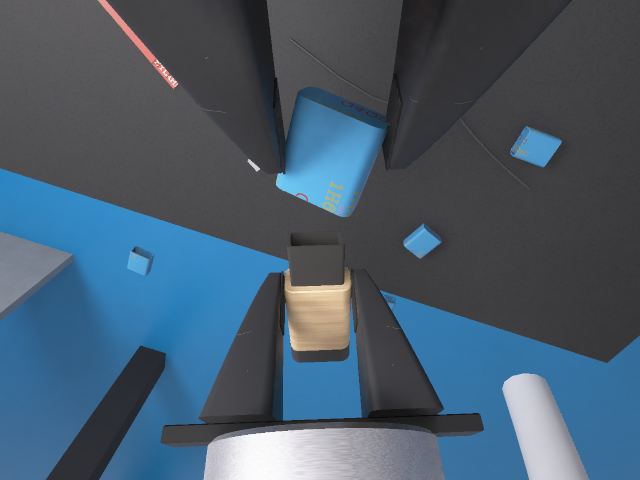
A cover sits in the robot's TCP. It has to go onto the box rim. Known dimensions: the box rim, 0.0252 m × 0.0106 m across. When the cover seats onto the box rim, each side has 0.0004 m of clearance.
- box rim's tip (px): (315, 238)
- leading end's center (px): (316, 194)
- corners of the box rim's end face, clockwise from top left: (287, 232), (343, 230), (345, 245), (286, 247)
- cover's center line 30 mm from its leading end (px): (342, 116)
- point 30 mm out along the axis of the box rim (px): (313, 177)
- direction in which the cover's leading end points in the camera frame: [-0.28, 0.75, 0.60]
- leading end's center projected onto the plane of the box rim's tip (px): (318, 253)
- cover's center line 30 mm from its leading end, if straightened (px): (313, 112)
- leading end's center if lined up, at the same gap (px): (313, 180)
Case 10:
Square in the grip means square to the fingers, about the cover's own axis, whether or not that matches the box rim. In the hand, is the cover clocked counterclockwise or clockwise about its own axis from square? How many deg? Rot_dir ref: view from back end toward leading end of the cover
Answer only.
clockwise, 22 degrees
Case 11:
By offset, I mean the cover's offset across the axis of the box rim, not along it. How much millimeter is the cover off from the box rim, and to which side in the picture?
1.1 mm to the right
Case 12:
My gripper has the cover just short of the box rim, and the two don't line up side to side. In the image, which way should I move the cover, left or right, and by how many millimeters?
Left, 1.1 mm
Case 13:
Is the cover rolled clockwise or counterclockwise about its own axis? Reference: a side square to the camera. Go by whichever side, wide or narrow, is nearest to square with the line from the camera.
clockwise
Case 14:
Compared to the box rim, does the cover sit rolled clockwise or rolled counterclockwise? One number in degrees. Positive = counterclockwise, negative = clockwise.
-22
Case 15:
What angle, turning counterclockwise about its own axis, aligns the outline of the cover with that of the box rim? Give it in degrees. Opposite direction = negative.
22
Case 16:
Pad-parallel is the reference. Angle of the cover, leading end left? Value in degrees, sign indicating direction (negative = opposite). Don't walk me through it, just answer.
18
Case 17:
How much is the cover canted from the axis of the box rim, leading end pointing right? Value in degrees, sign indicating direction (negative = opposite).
-18
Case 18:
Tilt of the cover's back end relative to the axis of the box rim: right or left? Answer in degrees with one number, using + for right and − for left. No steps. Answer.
18
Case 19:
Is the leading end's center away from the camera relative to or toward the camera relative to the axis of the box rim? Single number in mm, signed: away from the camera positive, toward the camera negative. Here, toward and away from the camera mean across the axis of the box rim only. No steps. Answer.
-10.1
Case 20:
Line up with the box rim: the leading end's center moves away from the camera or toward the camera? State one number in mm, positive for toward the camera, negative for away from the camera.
-10.1
